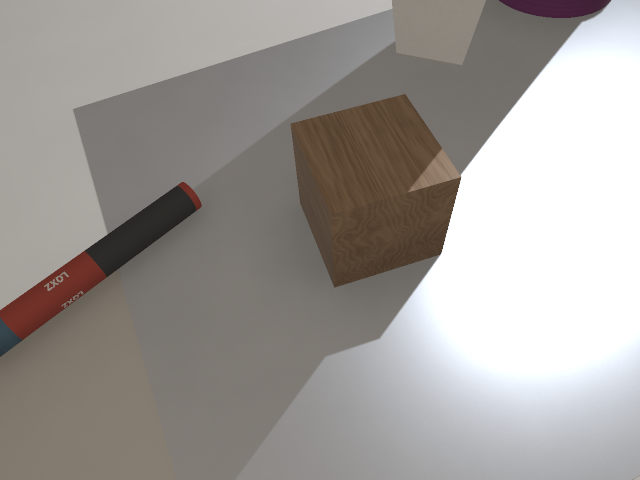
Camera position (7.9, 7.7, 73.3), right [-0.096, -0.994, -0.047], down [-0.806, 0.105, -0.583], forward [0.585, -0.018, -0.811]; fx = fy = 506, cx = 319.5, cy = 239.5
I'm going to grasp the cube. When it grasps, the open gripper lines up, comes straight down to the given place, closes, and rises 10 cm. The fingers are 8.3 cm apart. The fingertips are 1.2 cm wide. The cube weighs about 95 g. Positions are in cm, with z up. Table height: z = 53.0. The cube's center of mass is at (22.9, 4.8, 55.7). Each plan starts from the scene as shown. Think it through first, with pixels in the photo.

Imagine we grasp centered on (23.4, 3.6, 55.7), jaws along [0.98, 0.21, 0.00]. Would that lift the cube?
Open fingertips: (362, 124) and (431, 251)
Their height above the table: 2.7 cm
Way in: clear.
The fingers overlap it by 2.7 cm from their tips.
Width at the pads: 5.3 cm
Once gripped, the pads press on it head-on.
Weight: about 95 g
Center of mass: (369, 191), 1.3 cm horizontally from the middle of where it's gripped
The pads can hold that.
Answer: Yes.

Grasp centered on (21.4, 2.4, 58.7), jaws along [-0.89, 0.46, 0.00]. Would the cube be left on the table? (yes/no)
Open fingertips: (410, 245) and (463, 98)
Their height above the table: 5.7 cm
Way in: clear.
Between the pads: nothing. They close 0.3 cm short of it.
Answer: yes

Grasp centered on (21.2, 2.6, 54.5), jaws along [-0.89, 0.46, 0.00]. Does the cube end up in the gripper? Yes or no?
Open fingertips: (395, 308) and (443, 169)
Their height above the table: 1.5 cm
Way in: clear.
The fingers overlap it by 3.9 cm from their tips.
They meet a corner or a slope.
That's too steep for friction to hold.
Answer: No

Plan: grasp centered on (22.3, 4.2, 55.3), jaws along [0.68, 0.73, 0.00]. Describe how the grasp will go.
Open fingertips: (313, 168) and (467, 250)
Their height above the table: 2.3 cm
Way in: a finger hits the cube at (307, 120).
Answer: A finger hits the cube on the way in.

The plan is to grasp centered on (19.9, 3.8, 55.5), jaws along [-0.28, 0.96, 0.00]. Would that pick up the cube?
Open fingertips: (311, 278) and (487, 215)
Their height above the table: 2.5 cm
Way in: clear.
The fingers overlap it by 2.9 cm from their tips.
Width at the pads: 5.3 cm
Once gripped, the pads press on it about 10° from head-on.
Weight: about 95 g
Center of mass: (369, 191), 2.7 cm horizontally from the middle of where it's gripped
The pads can hold that.
Answer: Yes

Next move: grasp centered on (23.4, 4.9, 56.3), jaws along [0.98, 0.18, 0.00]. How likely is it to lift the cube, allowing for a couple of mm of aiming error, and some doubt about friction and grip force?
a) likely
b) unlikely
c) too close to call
Open fingertips: (340, 118) and (400, 249)
Their height above the table: 3.3 cm
Way in: clear.
The fingers overlap it by 2.2 cm from their tips.
Width at the pads: 5.3 cm
Once gripped, the pads press on it head-on.
Weight: about 95 g
Center of mass: (369, 191), 0.0 cm horizontally from the middle of where it's gripped
The pads can hold that.
Answer: a

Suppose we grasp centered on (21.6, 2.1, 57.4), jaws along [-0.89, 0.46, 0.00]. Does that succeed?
Open fingertips: (414, 262) and (463, 119)
Their height above the table: 4.4 cm
Way in: clear.
The fingers overlap it by 1.0 cm from their tips.
They meet a corner or a slope.
That's too steep for friction to hold.
Answer: No.
